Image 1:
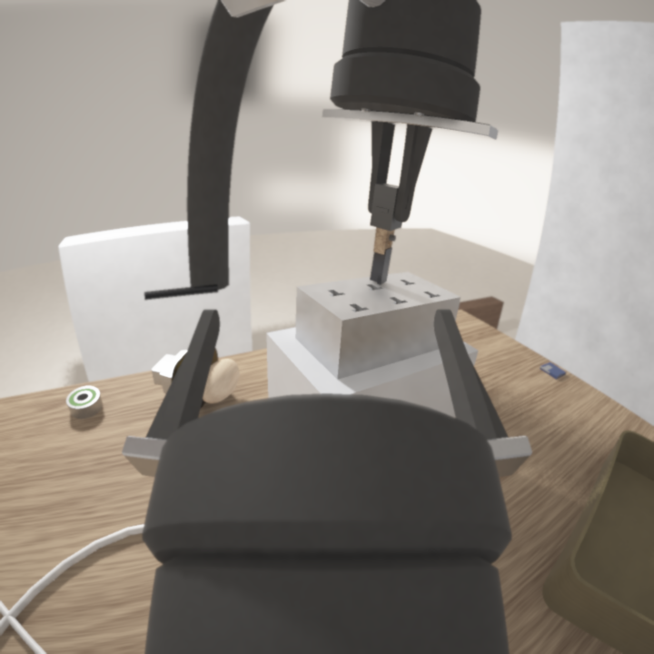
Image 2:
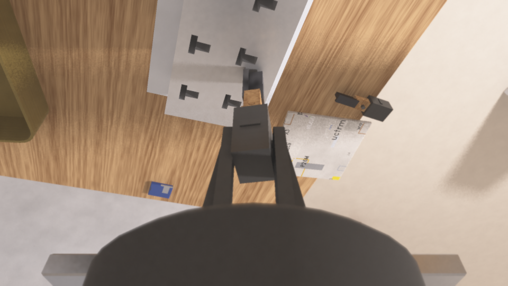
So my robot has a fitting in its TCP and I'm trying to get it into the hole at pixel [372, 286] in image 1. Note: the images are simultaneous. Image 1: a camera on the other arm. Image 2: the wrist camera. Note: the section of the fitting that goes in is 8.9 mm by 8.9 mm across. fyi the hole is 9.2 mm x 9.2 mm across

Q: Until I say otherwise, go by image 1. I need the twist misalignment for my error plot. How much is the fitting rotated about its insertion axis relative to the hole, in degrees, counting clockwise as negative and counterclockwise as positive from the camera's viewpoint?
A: 27°

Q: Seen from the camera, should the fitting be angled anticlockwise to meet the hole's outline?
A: No

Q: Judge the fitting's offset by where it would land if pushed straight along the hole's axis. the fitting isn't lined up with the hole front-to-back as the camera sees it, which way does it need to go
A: forward, toward the camera

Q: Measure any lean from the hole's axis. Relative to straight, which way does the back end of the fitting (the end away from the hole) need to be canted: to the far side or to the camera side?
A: Far side

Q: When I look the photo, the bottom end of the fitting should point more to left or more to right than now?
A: right

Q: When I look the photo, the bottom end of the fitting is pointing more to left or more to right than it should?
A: left

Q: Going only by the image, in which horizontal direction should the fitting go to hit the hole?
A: Leftward

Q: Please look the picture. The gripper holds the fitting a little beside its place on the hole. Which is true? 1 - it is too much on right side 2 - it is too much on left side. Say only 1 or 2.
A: 1

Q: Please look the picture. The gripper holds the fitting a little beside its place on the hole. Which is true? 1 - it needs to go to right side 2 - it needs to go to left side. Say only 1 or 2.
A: 2
